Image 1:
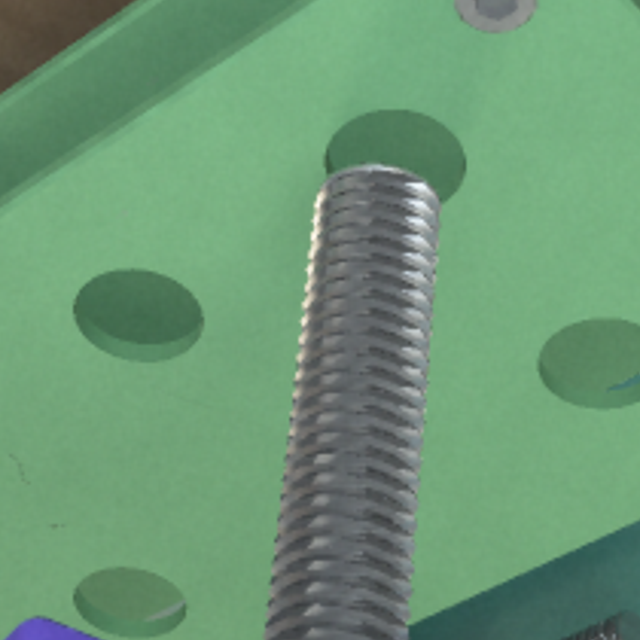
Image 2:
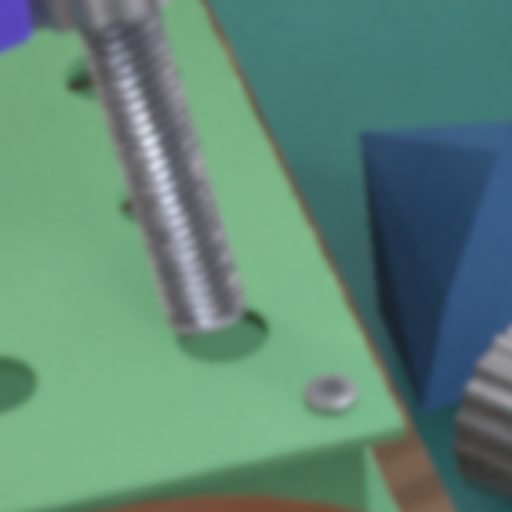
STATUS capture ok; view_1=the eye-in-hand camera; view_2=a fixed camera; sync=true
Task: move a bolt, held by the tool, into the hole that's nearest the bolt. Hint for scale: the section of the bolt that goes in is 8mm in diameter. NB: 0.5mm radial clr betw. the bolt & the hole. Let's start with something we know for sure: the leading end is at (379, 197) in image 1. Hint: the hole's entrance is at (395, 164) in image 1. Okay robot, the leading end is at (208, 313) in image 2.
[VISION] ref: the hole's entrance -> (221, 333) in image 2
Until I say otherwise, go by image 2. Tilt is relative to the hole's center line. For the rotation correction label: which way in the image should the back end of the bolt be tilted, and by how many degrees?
Right, 10°

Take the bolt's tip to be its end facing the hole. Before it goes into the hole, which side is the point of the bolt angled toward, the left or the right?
It's angled toward the right.

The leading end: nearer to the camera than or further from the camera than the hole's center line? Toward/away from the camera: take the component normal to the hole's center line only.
further

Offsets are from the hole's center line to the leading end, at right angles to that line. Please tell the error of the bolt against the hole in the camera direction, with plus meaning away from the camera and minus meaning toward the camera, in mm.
+1.6 mm

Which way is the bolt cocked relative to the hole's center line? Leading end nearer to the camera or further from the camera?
nearer

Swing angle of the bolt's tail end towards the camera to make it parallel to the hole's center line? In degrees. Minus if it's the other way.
8

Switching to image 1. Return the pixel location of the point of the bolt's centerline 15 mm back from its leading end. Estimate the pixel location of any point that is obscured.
(358, 406)

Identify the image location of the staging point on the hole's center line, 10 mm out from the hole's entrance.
(388, 274)

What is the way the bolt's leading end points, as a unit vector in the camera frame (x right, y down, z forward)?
[0.09, -0.77, 0.63]

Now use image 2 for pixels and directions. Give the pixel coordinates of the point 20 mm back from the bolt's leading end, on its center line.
(153, 134)

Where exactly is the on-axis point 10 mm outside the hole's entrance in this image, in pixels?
(214, 249)

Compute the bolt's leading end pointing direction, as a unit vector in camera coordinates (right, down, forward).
[0.22, 0.85, 0.47]

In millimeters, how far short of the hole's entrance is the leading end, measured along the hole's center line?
1.2 mm

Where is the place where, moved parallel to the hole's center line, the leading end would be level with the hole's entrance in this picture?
(209, 324)

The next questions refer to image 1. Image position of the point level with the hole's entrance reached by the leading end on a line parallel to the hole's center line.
(380, 184)

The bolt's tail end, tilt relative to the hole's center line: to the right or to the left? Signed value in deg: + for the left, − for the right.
1

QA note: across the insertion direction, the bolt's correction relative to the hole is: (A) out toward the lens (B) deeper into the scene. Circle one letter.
A

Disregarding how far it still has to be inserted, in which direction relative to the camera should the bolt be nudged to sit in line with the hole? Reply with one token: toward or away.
toward
